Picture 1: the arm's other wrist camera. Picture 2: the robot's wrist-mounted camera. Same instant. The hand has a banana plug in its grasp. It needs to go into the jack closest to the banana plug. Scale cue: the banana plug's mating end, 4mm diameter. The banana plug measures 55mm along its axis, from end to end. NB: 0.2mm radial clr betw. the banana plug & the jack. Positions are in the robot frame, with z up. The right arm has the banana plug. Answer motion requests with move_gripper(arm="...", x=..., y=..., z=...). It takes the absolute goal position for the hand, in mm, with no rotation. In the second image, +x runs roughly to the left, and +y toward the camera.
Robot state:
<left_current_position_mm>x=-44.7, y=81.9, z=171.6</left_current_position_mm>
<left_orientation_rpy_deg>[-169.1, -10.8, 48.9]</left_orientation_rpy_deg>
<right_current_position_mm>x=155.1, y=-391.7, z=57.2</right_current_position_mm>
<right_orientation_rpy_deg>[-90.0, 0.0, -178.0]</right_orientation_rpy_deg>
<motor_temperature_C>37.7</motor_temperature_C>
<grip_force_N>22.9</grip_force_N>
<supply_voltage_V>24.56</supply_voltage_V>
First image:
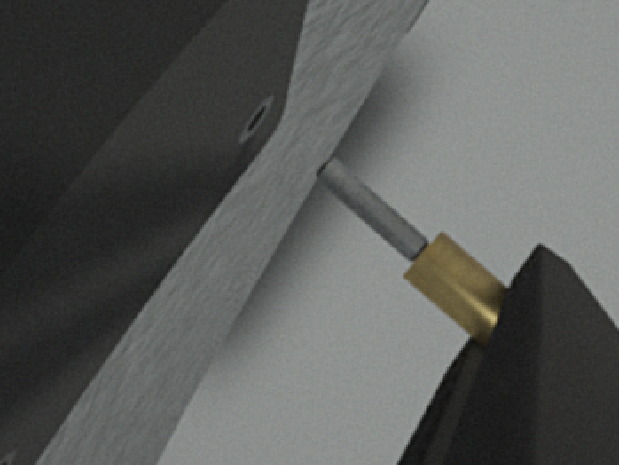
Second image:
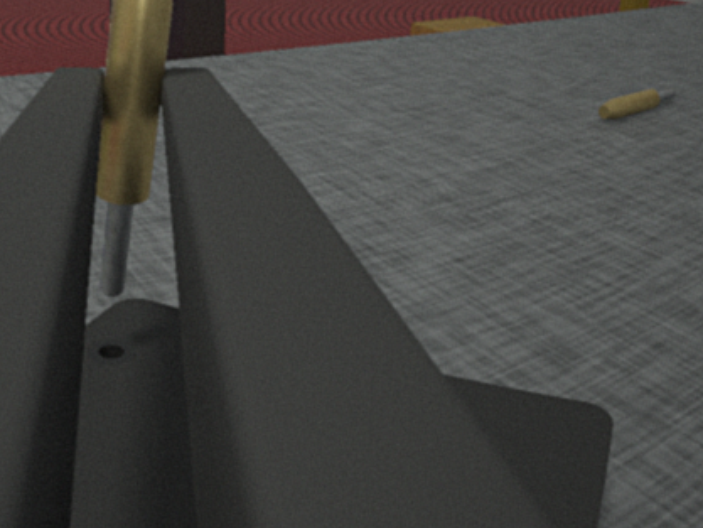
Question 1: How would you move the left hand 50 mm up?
move_gripper(arm="left", x=-44.7, y=81.9, z=221.6)

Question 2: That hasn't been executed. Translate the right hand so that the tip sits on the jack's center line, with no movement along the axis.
move_gripper(arm="right", x=155.2, y=-391.7, z=57.2)

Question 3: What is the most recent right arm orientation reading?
[-90.0, 0.0, -178.0]
